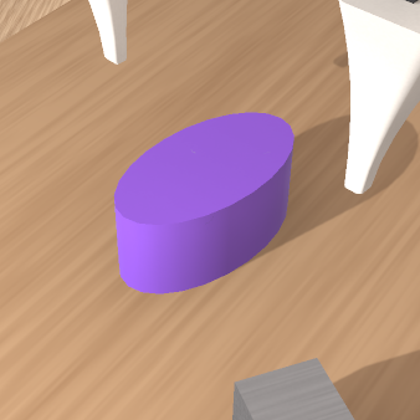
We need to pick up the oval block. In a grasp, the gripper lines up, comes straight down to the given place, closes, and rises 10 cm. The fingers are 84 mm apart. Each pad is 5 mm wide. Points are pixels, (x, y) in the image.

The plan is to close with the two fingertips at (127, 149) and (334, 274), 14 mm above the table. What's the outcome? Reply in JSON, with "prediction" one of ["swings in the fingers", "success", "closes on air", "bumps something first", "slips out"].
{"prediction": "success"}
